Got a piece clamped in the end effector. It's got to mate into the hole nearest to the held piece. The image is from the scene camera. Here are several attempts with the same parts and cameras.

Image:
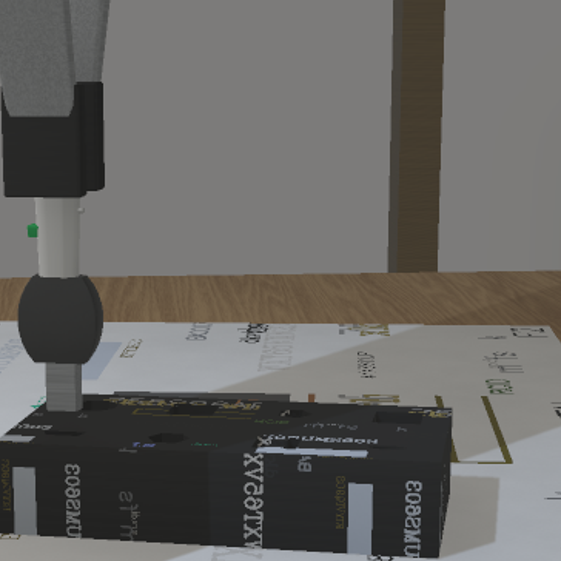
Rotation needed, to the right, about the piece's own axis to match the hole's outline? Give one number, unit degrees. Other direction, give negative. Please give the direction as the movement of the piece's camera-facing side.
0.0
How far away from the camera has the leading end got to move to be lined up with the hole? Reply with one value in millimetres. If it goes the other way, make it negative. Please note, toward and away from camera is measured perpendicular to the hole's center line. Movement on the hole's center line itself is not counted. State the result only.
0
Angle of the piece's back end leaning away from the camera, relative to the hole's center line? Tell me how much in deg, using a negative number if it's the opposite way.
0.0

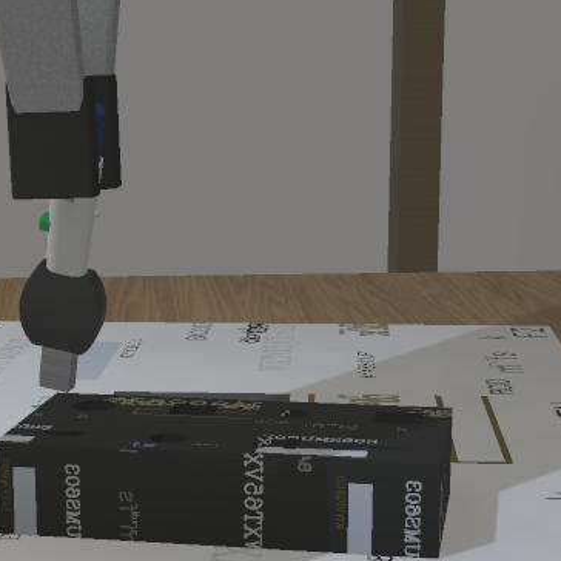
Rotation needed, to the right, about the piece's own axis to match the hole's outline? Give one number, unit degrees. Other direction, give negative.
0.0
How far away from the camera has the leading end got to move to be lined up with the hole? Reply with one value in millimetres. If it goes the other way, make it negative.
-1
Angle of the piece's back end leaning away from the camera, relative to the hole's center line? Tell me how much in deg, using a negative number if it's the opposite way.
-20.7

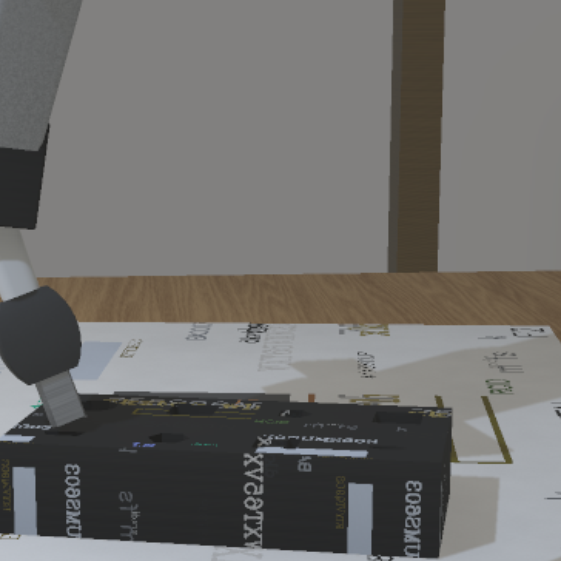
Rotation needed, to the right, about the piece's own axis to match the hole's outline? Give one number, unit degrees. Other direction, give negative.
-29.7
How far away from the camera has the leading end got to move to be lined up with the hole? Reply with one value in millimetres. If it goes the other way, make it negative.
1
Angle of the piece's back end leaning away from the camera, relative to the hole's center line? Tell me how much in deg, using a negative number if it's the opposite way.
6.9

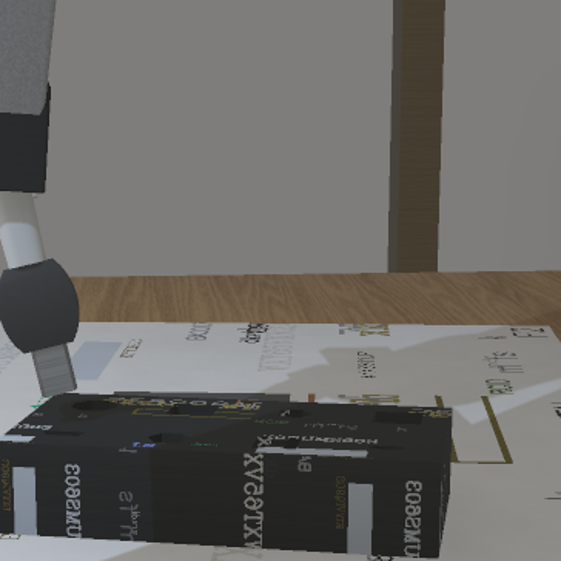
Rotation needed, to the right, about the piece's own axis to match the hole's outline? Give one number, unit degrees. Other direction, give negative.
-17.8
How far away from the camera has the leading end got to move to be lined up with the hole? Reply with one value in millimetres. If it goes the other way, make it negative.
-11
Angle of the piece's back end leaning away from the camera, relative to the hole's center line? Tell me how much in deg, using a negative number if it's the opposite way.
6.2
